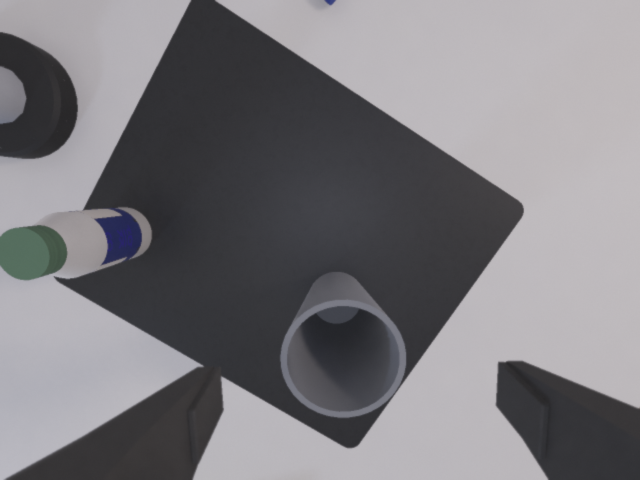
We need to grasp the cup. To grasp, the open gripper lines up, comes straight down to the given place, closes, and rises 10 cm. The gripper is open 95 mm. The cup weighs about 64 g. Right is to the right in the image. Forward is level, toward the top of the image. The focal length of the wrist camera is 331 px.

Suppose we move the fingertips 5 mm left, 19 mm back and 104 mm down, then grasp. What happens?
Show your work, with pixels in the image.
Open fingertips: (263, 322) and (405, 319)
Their height above the table: 65 mm
Way in: clear.
The fingers overlap it by 40 mm from their tips.
Width at the pads: 64 mm
Once gripped, the pads press on it head-on.
Weight: about 64 g
Center of mass: (338, 321), 6 mm horizontally from the middle of where it's gripped
The pads can hold that.
Answer: It's held firmly, and lifts cleanly.

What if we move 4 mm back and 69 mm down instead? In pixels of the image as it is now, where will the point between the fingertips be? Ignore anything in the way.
(345, 320)

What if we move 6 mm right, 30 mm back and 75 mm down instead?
(355, 358)

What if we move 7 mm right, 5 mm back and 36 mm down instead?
(365, 351)

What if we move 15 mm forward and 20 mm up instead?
(366, 379)
